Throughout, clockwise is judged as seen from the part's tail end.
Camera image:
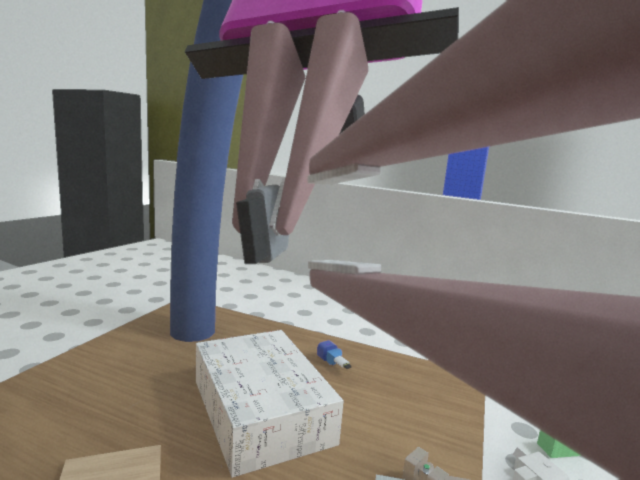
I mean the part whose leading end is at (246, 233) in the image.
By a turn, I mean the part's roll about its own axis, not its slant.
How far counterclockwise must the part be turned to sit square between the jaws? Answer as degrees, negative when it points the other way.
4
